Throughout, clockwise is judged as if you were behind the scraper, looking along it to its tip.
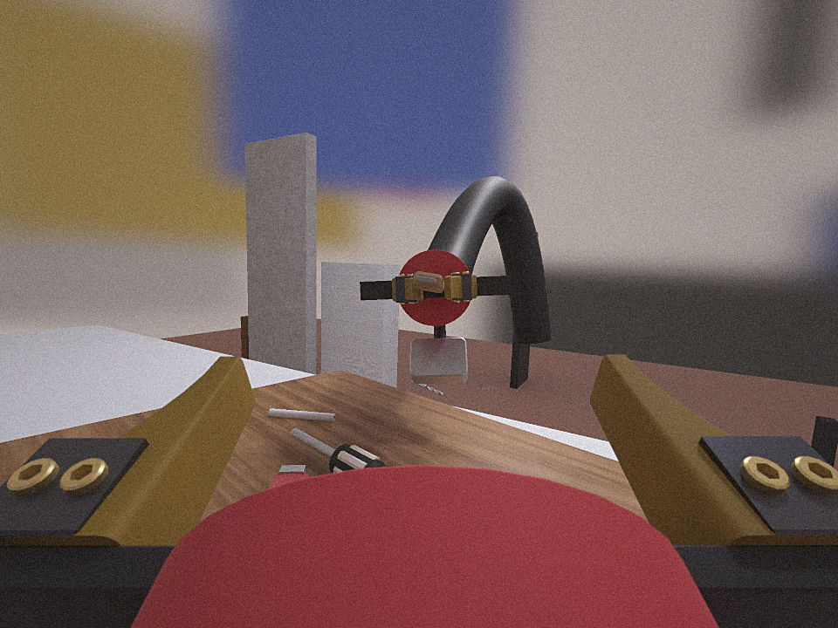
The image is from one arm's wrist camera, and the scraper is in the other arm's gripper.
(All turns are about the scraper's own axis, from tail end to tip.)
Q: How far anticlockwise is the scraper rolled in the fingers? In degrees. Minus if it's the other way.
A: +12
